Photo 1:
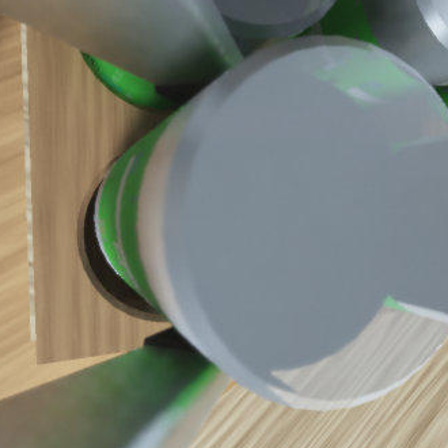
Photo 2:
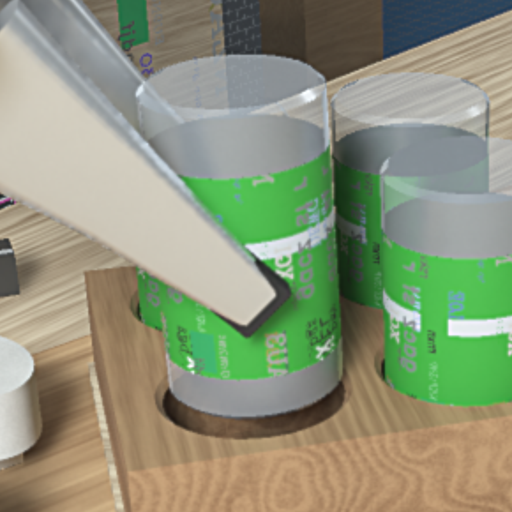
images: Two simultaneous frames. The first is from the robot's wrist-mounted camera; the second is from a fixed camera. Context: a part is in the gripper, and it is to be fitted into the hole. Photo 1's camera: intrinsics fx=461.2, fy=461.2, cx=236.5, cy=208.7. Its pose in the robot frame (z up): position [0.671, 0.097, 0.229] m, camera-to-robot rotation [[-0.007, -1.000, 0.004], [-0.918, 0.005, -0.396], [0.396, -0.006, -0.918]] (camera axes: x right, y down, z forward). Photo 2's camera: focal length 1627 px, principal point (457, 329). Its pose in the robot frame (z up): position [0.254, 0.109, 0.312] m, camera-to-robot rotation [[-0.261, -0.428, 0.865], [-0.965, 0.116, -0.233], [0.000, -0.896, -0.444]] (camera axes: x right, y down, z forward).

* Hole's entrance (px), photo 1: (172, 231)
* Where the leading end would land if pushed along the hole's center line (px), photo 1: (177, 215)
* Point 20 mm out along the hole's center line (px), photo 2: (250, 327)
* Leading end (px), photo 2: (256, 379)
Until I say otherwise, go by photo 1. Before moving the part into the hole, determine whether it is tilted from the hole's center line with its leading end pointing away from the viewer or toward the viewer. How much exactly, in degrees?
1 degree away
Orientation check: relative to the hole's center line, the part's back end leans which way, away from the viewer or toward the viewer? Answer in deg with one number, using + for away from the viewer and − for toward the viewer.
-1
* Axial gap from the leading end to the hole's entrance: 0.6 mm
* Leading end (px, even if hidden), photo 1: (177, 215)
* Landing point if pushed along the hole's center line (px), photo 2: (257, 381)
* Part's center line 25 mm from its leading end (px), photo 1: (202, 216)
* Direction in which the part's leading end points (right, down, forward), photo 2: [0.02, 0.89, 0.45]
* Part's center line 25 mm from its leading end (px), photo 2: (250, 301)
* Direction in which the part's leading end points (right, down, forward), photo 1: [-0.38, 0.00, 0.93]
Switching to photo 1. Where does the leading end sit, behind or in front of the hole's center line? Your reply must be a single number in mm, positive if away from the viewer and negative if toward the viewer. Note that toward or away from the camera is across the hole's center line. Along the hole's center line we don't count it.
+1.1
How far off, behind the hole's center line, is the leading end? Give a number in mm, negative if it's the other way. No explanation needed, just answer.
+1.1
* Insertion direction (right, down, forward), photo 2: [0.00, 0.90, 0.44]
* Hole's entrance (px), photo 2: (254, 389)
